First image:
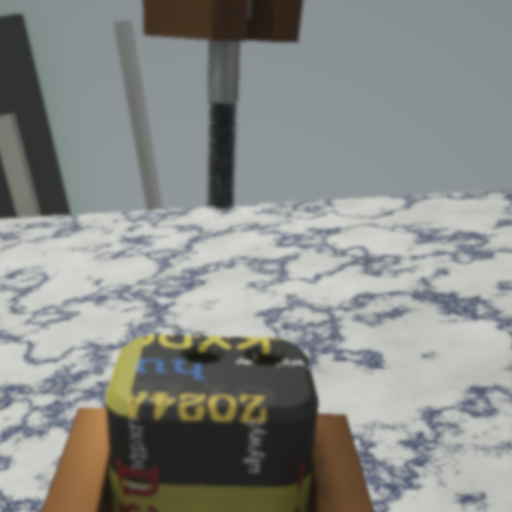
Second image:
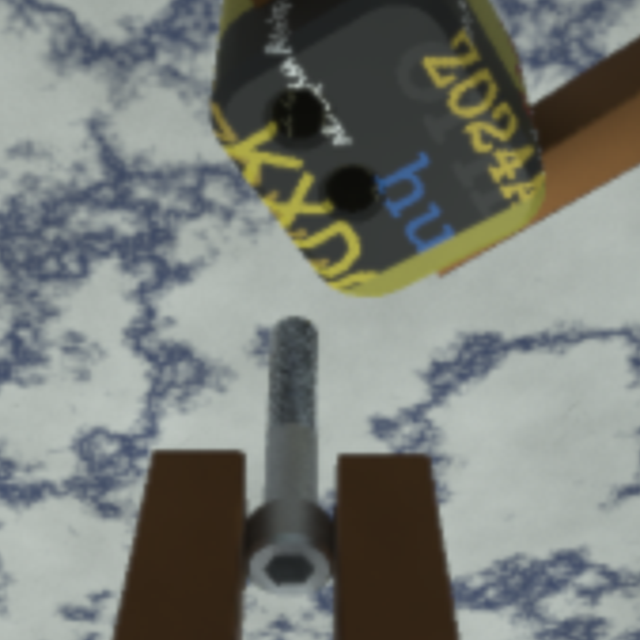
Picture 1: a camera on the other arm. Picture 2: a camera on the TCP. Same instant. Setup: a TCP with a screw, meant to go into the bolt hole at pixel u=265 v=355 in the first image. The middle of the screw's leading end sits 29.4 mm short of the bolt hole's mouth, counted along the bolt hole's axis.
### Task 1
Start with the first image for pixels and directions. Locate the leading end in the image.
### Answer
(220, 207)
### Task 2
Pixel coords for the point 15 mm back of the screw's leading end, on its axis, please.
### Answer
(222, 126)
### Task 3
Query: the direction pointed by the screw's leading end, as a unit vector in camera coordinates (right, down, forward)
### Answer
[-0.02, 0.87, 0.49]
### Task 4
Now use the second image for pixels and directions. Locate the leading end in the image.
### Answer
(294, 334)
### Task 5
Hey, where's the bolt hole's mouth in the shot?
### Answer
(299, 118)
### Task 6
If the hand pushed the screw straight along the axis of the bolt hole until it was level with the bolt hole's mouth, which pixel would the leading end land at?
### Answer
(298, 201)
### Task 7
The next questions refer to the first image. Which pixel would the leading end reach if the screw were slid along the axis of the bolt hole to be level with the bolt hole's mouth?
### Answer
(216, 340)
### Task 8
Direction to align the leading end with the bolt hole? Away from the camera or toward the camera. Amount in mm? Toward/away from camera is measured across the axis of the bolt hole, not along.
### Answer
7 mm toward
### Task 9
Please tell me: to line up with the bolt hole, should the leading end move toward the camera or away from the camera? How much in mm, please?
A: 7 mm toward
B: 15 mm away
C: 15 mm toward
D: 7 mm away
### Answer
A
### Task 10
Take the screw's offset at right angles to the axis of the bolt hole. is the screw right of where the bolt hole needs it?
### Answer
no
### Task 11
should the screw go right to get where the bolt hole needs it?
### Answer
yes
